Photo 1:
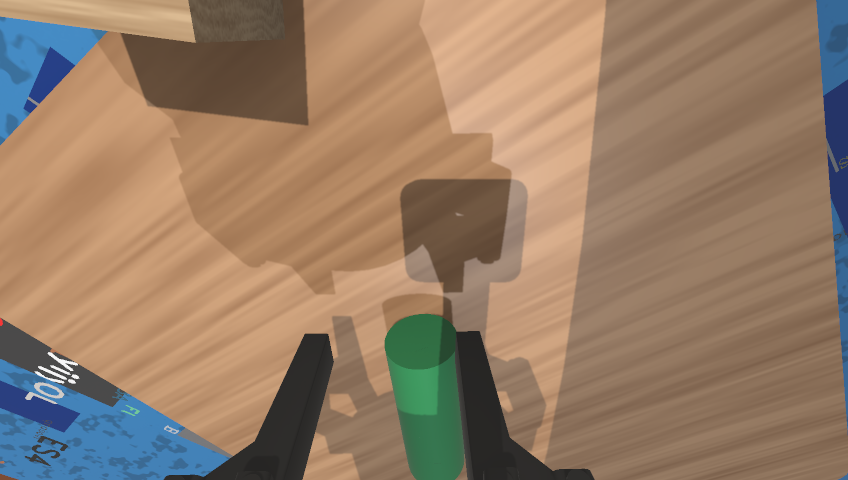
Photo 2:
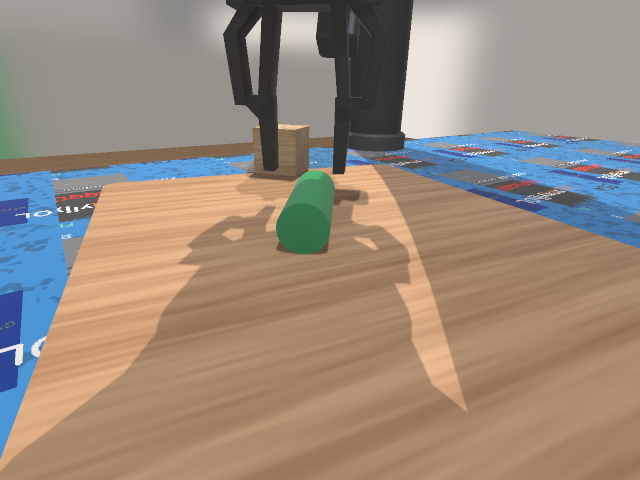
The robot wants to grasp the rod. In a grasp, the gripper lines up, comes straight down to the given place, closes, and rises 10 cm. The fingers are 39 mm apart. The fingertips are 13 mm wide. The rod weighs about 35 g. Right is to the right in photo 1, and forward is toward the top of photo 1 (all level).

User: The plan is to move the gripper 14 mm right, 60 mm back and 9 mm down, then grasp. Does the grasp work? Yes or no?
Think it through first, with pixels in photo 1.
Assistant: Open fingertips: [387, 433] and [479, 431]
Their height above the table: 15 mm
Way in: clear.
The fingers overlap it by 11 mm from their tips.
Width at the pads: 26 mm
Once gripped, the pads press on it about 5° from head-on.
Weight: about 35 g
Center of mass: [429, 405], 15 mm horizontally from the middle of where it's gripped
The pads can hold that.
Answer: Yes
